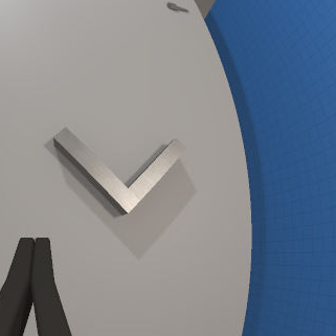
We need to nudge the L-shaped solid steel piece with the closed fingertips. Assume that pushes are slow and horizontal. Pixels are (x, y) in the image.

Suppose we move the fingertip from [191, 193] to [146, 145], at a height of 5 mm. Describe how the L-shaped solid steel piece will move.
It slides, and turns counterclockwise by about 30° (seen from above).
